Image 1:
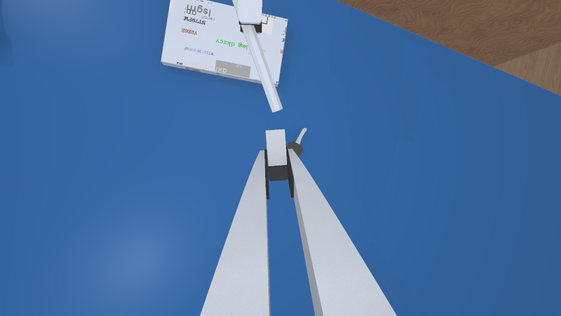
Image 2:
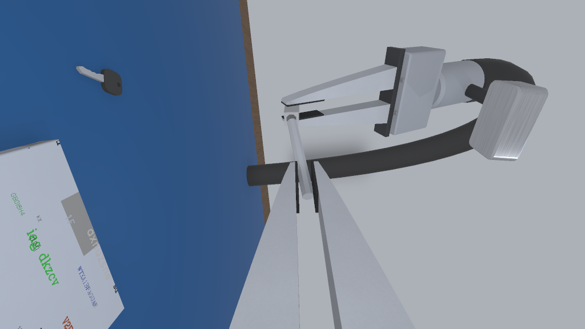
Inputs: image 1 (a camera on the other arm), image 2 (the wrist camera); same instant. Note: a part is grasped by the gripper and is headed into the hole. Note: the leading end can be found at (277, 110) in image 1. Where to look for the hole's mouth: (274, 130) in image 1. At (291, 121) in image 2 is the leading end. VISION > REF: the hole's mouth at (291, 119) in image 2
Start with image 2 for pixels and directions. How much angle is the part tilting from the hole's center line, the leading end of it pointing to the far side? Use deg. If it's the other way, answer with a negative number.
-16
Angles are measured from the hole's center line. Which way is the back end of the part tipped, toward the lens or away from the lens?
Away from the lens
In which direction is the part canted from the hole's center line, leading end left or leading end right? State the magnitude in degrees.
11° left
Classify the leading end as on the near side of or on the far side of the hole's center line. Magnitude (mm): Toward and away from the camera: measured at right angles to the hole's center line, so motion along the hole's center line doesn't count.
2.8 mm to the near side
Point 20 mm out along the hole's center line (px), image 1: (272, 100)
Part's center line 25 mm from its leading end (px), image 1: (264, 73)
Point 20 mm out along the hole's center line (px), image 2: (290, 128)
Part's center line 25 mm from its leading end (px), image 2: (296, 143)
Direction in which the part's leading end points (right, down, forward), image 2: [-0.14, -0.73, 0.67]
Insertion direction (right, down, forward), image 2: [0.03, -0.52, 0.85]
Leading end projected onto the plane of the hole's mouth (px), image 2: (292, 116)
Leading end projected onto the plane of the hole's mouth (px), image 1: (278, 130)
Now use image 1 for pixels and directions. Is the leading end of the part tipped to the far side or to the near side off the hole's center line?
Far side
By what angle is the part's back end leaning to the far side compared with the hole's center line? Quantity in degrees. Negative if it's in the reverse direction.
-11
